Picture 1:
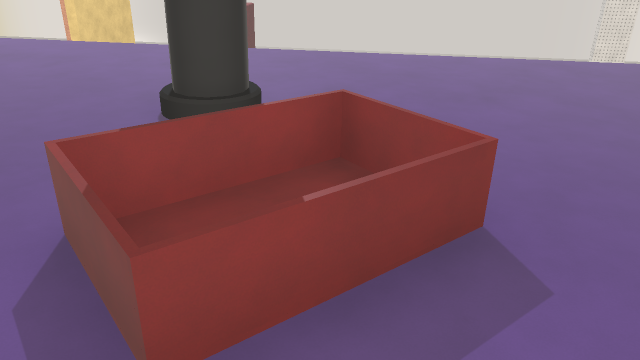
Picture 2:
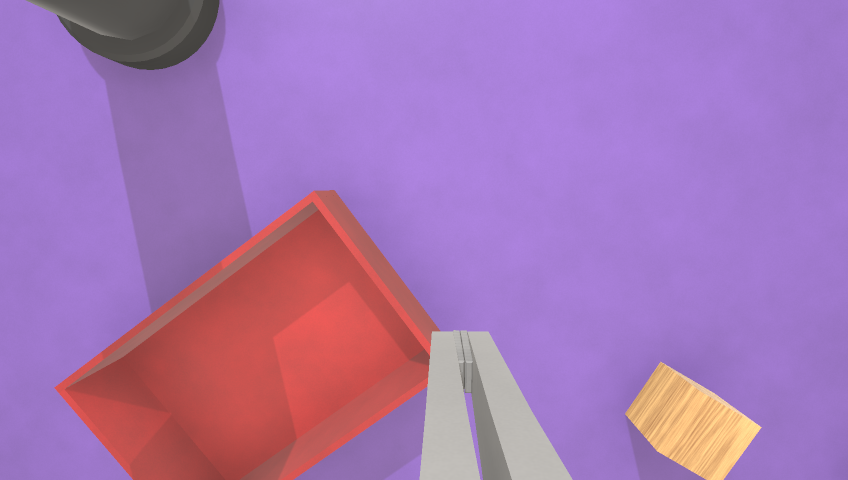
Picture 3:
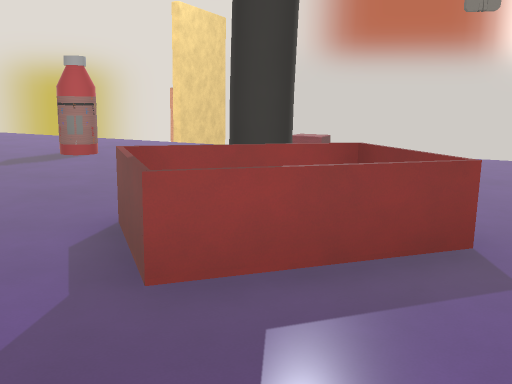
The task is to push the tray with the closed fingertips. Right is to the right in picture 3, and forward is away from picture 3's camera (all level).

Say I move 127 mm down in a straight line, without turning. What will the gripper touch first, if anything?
Nothing
